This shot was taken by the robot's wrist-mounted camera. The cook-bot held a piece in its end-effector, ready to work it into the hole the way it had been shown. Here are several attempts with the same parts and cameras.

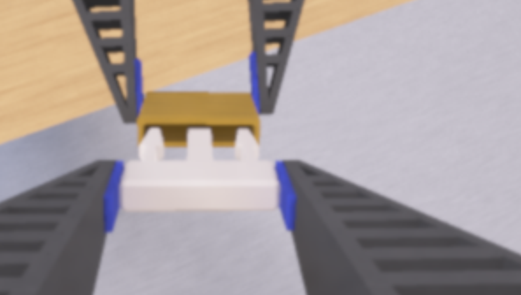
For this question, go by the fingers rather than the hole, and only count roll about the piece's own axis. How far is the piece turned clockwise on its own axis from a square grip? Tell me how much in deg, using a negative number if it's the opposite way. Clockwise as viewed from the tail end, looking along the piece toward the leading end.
0
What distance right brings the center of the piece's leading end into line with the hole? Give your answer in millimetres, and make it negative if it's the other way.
0.0

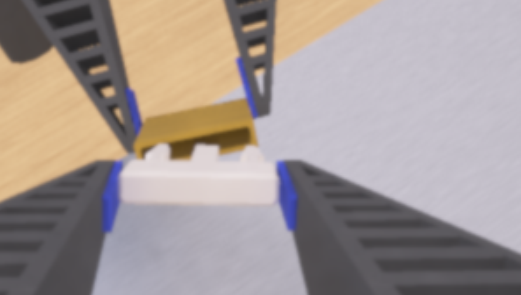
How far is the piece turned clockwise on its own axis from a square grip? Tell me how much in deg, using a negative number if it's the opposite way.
0
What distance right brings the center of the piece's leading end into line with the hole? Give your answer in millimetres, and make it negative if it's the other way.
-3.3

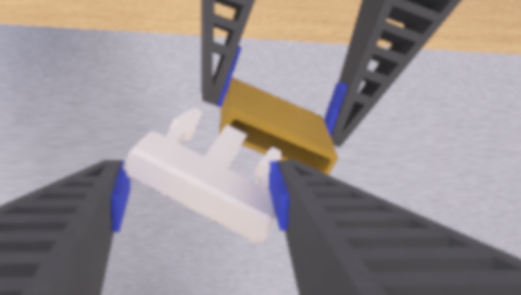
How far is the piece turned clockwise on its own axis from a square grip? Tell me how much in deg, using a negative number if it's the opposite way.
23
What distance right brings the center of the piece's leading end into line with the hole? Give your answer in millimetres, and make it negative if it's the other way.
13.5

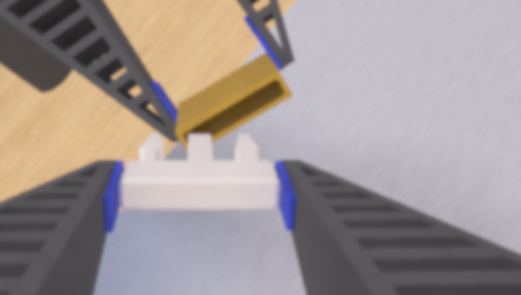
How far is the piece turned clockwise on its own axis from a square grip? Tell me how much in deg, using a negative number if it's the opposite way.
0
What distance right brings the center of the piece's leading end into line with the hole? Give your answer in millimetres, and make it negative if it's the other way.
11.3

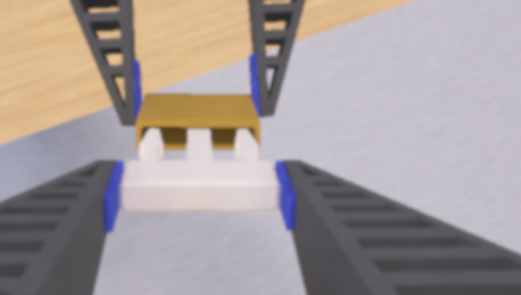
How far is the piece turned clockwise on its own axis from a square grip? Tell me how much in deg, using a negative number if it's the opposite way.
0
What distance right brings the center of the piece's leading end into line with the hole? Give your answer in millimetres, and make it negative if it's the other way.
0.0

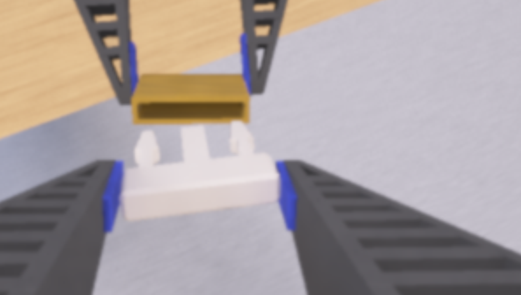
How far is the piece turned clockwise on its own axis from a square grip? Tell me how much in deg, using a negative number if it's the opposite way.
-6
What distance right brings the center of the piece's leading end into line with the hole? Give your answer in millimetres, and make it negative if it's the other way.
-0.5

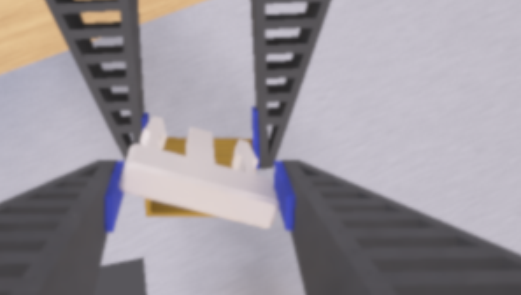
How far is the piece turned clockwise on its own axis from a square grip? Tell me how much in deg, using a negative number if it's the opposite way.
16
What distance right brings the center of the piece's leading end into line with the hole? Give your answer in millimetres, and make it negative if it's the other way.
1.4
